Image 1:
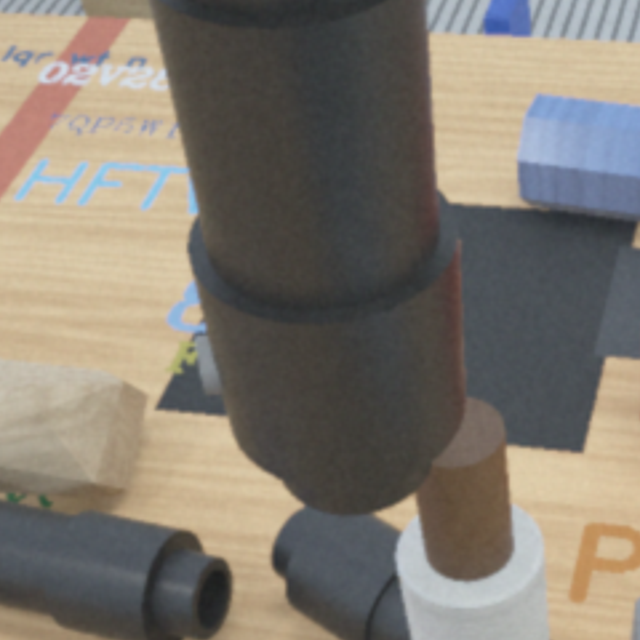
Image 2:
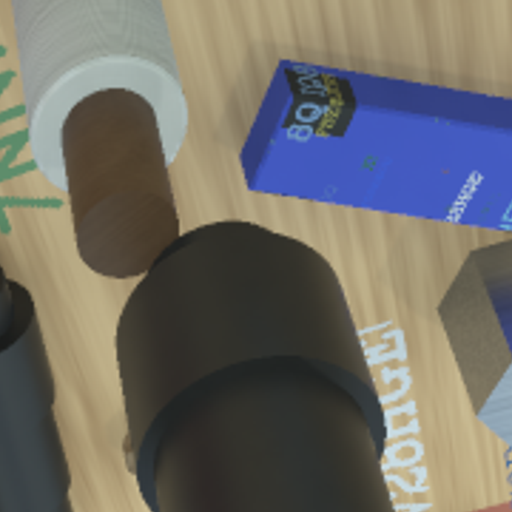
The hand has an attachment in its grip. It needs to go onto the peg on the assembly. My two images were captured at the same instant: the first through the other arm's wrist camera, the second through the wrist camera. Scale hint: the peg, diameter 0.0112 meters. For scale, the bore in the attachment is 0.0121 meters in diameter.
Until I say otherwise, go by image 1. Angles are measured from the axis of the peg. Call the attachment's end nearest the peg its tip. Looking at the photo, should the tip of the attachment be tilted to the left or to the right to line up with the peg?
To the right.

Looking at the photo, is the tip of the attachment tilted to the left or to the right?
To the left.

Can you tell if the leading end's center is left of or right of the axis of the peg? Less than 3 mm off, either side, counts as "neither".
Left

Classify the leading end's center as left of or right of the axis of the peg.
Left

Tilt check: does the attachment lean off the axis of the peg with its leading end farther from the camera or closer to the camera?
Farther

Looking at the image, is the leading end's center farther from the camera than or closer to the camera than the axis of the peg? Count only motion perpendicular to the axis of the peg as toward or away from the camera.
Closer

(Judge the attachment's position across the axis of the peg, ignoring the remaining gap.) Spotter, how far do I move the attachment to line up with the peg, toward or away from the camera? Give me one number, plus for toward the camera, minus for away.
-3.9 mm

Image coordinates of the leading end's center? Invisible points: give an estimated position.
[355, 459]

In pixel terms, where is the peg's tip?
[454, 431]

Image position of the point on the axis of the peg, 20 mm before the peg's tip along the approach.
[435, 284]

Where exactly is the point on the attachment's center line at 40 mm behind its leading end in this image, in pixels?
[307, 122]

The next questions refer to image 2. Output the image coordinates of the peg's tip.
[127, 235]

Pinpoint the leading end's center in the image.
[218, 286]

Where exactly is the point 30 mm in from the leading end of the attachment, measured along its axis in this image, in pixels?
[261, 463]

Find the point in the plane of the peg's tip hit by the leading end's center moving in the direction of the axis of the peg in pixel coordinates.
[215, 275]

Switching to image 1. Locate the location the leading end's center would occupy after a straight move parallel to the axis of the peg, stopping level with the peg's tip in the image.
[358, 472]

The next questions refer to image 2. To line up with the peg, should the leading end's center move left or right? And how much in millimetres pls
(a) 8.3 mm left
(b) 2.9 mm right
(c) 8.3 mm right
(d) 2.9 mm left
a
